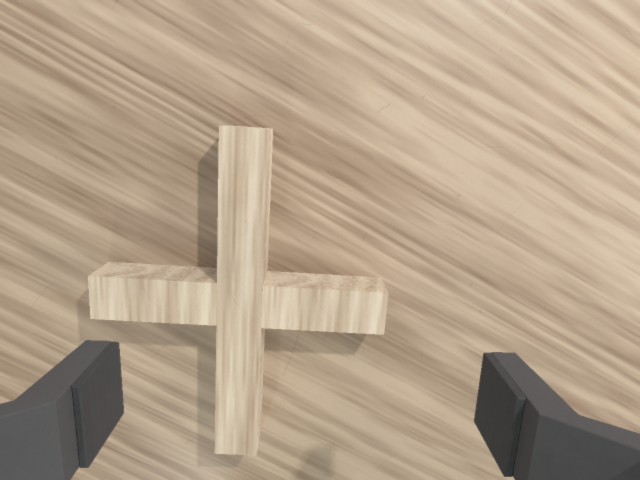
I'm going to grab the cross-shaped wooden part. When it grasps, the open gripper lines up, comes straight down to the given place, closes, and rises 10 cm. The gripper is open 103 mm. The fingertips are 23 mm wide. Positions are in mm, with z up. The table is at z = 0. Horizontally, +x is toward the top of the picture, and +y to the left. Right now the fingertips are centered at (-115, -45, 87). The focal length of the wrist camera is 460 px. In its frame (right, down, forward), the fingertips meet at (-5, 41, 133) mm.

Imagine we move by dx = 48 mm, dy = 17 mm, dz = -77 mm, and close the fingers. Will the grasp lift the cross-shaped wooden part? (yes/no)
yes

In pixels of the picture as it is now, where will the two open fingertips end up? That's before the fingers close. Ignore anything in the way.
(141, 178) and (384, 187)

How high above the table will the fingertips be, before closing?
10 mm

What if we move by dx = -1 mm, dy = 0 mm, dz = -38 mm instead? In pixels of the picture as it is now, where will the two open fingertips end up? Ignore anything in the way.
(163, 326) and (442, 334)

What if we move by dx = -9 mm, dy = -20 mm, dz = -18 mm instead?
(207, 372) and (514, 380)
